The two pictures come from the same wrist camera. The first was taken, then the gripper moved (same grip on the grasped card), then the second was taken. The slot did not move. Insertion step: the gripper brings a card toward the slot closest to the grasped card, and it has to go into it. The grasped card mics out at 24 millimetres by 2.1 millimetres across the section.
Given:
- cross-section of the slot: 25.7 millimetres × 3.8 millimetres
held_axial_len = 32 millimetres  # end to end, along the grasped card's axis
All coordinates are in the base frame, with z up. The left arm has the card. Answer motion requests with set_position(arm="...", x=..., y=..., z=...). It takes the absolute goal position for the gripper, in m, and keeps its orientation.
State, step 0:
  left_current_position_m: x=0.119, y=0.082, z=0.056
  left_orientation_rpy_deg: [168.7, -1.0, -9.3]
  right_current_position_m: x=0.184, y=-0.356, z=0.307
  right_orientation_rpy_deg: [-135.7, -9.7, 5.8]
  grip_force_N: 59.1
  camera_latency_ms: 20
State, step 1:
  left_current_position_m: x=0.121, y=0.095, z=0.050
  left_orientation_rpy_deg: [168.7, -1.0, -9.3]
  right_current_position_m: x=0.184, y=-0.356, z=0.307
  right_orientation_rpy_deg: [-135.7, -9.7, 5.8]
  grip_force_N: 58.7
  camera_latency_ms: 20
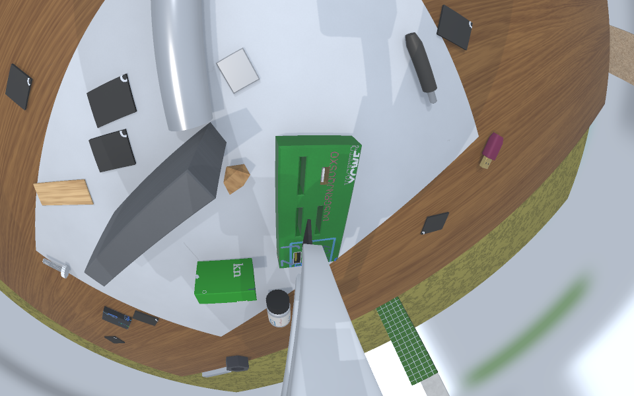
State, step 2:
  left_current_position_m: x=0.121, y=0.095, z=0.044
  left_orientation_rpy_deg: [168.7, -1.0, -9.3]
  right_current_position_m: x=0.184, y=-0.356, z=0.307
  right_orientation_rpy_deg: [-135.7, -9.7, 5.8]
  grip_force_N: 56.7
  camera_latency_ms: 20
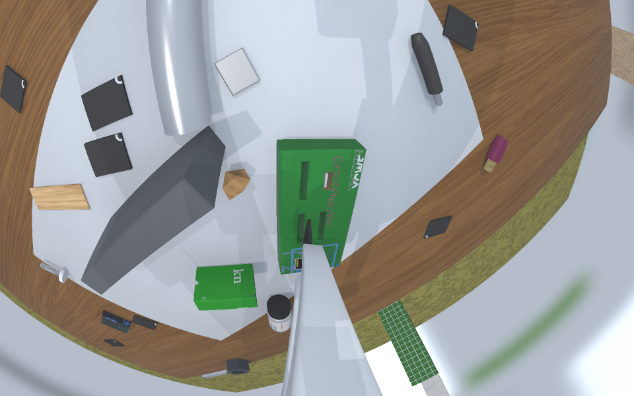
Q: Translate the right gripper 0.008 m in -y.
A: set_position(arm="right", x=0.184, y=-0.364, z=0.307)

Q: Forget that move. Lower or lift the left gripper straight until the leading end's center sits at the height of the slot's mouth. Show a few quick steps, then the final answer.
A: Now at x=0.121, y=0.095, z=0.044
Move by x=0.000, y=0.000, z=-0.001
x: 0.121 + 0.000 = 0.121
y: 0.095 + 0.000 = 0.095
z: 0.044 - 0.001 = 0.043
So: set_position(arm="left", x=0.121, y=0.095, z=0.043)
